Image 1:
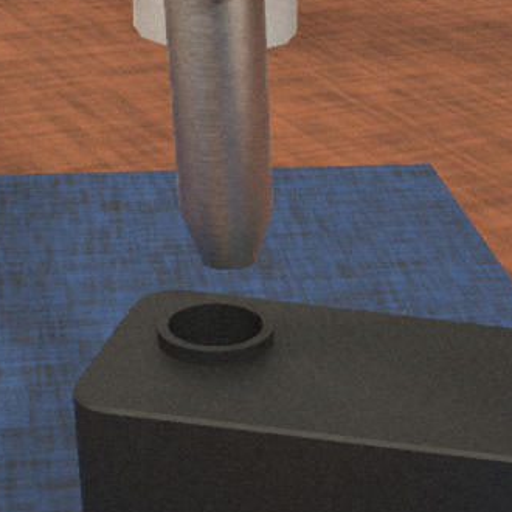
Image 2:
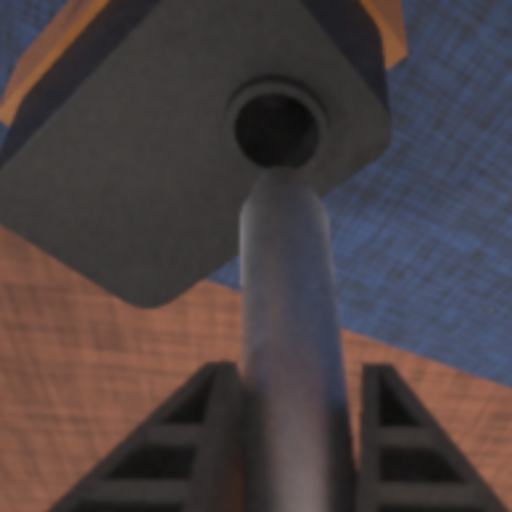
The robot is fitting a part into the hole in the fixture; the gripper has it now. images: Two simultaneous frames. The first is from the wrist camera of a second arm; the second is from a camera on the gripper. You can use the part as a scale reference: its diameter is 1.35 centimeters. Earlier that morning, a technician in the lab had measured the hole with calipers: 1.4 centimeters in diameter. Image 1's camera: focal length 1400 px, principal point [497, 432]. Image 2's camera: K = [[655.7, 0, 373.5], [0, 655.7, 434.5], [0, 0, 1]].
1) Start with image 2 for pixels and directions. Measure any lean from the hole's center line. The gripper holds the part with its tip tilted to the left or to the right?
The tip is tilted to the left.
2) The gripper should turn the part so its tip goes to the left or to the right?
So the tip goes to the right.
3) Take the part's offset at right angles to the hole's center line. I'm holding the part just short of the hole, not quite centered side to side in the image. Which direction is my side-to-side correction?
Leftward.
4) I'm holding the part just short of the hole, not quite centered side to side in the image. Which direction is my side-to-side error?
Rightward.
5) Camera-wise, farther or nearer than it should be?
Farther
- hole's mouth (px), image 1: [215, 324]
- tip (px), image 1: [229, 259]
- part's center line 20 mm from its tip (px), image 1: [221, 126]
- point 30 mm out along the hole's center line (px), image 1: [211, 130]
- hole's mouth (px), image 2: [277, 134]
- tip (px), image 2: [282, 188]
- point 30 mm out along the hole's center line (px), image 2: [270, 263]
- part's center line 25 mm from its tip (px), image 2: [289, 303]
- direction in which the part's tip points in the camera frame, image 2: [-0.11, -0.84, 0.53]
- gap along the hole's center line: 9.4 mm
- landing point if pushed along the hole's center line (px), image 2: [283, 152]
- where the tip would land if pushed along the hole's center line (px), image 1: [230, 316]
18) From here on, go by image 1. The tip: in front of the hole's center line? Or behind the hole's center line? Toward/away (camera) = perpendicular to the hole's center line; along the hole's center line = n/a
behind
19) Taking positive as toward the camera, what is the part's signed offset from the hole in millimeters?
-2.6 mm
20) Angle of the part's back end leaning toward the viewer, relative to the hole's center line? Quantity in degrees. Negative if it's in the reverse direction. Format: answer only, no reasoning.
-3
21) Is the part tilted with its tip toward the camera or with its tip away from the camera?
It's tilted 3° with its tip toward the camera.
